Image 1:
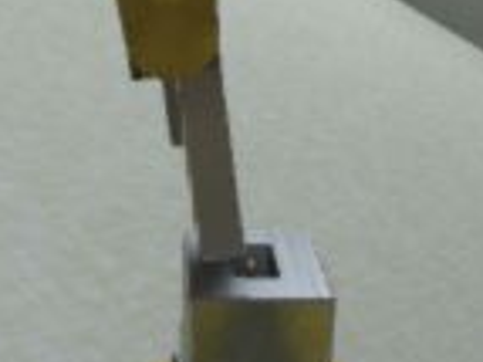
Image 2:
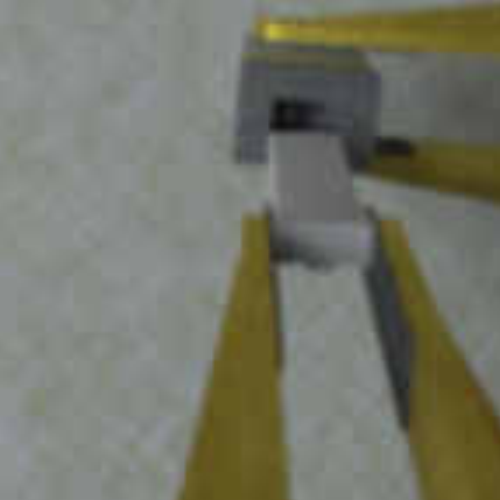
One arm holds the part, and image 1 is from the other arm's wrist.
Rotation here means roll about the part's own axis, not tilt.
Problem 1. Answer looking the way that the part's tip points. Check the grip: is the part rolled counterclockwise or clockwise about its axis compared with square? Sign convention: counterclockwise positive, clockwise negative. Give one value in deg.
0
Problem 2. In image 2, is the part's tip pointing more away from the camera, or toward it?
away
